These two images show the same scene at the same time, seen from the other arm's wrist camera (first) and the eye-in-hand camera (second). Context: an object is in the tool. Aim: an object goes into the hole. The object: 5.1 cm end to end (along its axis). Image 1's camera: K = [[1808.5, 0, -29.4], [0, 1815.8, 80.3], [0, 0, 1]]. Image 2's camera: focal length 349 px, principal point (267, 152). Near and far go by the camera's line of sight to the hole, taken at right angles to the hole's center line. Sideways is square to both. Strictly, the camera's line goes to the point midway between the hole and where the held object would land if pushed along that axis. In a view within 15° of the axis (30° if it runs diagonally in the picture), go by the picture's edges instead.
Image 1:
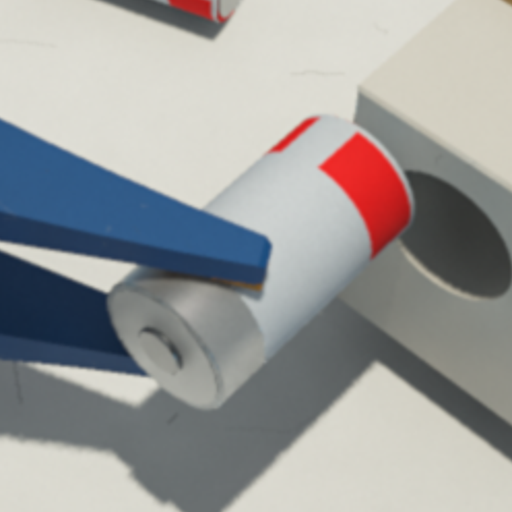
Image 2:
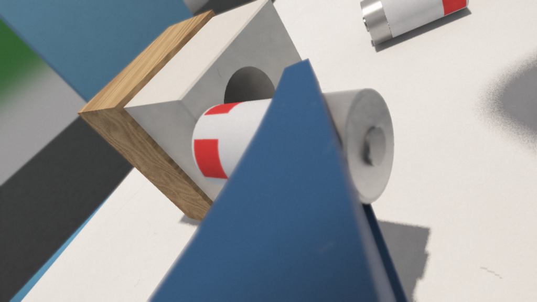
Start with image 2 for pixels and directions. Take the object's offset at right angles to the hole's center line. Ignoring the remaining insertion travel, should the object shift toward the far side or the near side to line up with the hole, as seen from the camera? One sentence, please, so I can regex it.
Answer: It should shift toward the far side.
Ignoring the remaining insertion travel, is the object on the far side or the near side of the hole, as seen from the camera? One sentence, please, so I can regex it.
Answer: It is on the near side.
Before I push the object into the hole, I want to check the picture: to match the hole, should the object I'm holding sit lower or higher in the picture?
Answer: higher
